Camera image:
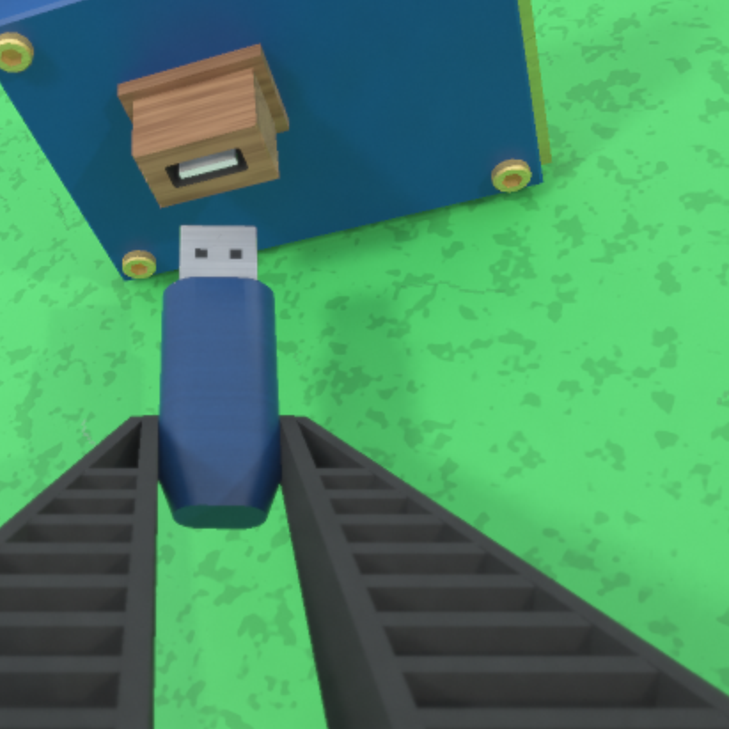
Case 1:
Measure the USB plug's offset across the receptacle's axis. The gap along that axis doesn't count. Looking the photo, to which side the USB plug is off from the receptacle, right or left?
Right

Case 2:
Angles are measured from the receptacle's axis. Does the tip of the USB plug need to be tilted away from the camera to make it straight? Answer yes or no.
yes

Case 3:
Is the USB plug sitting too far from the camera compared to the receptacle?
Yes

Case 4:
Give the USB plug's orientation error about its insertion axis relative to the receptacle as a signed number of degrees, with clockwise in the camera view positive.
20°

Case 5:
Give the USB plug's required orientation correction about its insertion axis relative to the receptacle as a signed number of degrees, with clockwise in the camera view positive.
-20°
